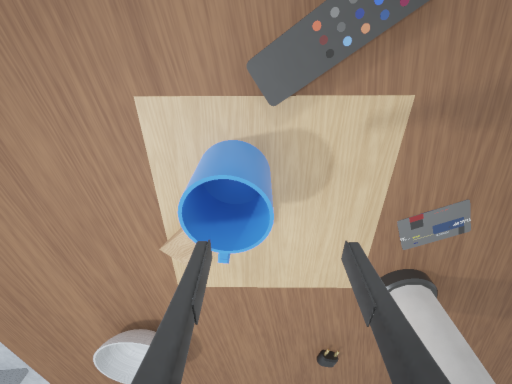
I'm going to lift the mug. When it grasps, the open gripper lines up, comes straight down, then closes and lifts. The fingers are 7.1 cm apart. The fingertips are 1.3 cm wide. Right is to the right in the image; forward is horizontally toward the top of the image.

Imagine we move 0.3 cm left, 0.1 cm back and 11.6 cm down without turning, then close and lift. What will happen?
A finger hits the mug on the way in.

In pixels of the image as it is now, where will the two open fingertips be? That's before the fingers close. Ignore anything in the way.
[229, 163] and [304, 163]
